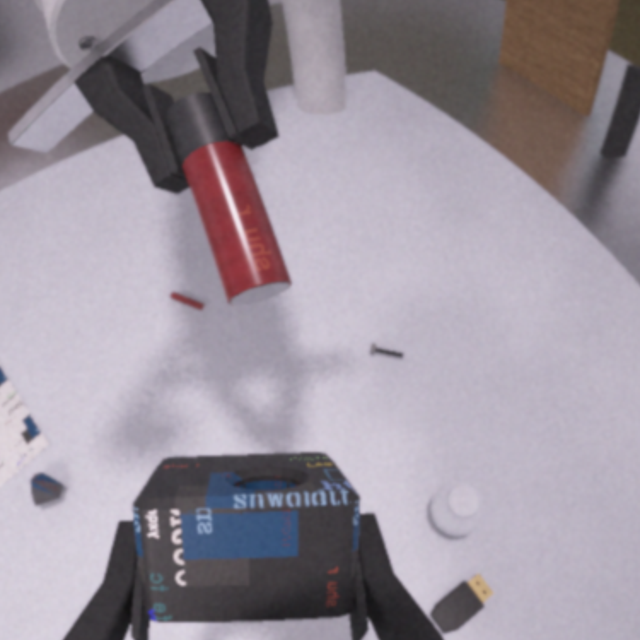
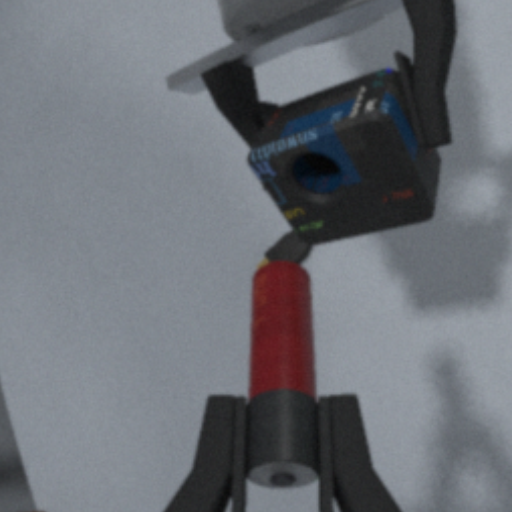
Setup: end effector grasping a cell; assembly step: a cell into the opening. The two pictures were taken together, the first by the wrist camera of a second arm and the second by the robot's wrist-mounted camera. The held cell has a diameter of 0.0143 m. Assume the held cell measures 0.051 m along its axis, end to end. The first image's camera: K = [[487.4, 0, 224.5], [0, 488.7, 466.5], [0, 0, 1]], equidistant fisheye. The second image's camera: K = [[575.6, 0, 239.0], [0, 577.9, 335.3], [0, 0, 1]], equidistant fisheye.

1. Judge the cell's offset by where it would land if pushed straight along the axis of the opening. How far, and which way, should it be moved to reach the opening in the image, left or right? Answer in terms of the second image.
1.6 mm left
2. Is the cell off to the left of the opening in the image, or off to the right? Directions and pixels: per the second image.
It's off to the right.
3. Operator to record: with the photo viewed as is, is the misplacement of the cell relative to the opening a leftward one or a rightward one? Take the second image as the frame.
Rightward
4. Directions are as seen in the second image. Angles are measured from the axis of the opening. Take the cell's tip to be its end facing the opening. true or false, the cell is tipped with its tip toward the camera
false
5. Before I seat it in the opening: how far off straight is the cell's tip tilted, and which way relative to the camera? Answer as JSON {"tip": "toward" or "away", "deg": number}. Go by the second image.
{"tip": "away", "deg": 4.7}
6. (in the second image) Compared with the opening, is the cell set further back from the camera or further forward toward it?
Further back
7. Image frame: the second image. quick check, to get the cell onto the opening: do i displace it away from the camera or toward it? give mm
toward the camera, 1.4 mm
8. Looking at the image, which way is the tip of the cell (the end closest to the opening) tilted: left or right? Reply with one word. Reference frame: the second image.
left
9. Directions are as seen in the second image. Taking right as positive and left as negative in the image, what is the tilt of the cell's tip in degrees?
-16.4°
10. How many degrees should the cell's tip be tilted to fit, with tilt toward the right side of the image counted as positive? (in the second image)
16.4°
